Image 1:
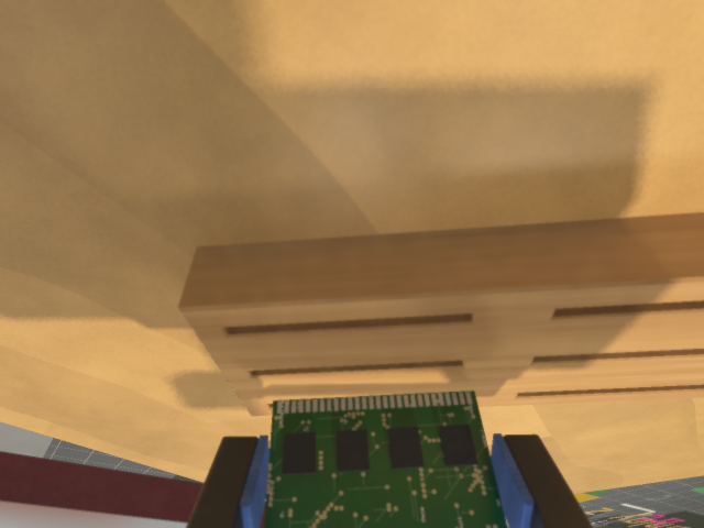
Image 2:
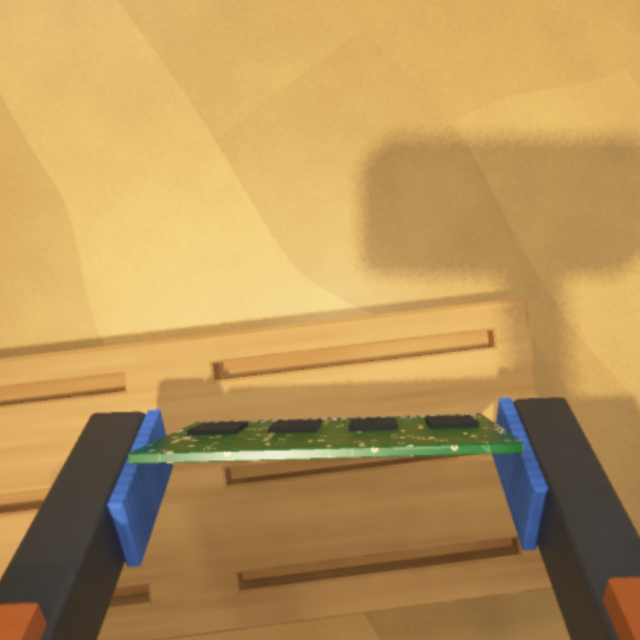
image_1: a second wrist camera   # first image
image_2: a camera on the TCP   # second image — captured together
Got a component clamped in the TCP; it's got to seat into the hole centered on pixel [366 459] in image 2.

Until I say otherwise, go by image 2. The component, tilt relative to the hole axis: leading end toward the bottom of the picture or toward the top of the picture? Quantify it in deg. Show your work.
Leading end at [339, 421]
30 mm back along its center line: [328, 446]
If it were straight, that would be at [336, 448]
The difference has a component of 2.0 px toward the top of the picture
At about 6.39 px/mm, that's 2.0 / 6.39 = 0.3 mm
Its back end leans asin(0.3 / 30) = 1° that way, so its leading end points toward the bottom of the picture
Answer: down, 1°
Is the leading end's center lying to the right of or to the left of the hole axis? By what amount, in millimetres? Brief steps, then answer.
Leading end at [339, 421], hole at [366, 459]
Gap along the axis ≈ 3.9 mm
Pushed straight in, it lands at [339, 418]
Its miss has a component of 27.4 px to the left
Scale that way ≈ 4.71 px/mm
Offset = 27.4 / 4.71 = 5.8 mm
Answer: left, 5.8 mm
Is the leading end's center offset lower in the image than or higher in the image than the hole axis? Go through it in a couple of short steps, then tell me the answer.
Leading end at [339, 421], hole at [366, 459]
Gap along the axis ≈ 3.9 mm
Pushed straight in, it lands at [339, 418]
Its miss has a component of 41.4 px toward the top of the picture
Scale that way ≈ 4.71 px/mm
Offset = 41.4 / 4.71 = 8.8 mm
Answer: higher
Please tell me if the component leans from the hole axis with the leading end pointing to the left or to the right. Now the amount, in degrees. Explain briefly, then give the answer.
Leading end at [339, 421]
30 mm back along its center line: [328, 446]
If it were straight, that would be at [336, 448]
The difference has a component of 8.4 px to the left
At about 6.4 px/mm, that's 8.4 / 6.4 = 1.3 mm
Its back end leans asin(1.3 / 30) = 2° that way, so its leading end points to the right
Answer: right, 2°
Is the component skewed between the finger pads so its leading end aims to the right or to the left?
right
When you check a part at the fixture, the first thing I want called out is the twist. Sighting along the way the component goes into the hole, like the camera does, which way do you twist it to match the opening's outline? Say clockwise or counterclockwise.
counterclockwise
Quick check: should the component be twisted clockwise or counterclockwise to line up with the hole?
counterclockwise
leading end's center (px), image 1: [374, 396]
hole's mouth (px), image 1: [355, 369]
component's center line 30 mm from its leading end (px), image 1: [384, 513]
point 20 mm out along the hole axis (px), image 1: [355, 442]
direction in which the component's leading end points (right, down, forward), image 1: [-0.05, -0.76, 0.65]
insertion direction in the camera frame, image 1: [0.00, -0.76, 0.66]
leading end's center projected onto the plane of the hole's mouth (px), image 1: [373, 383]
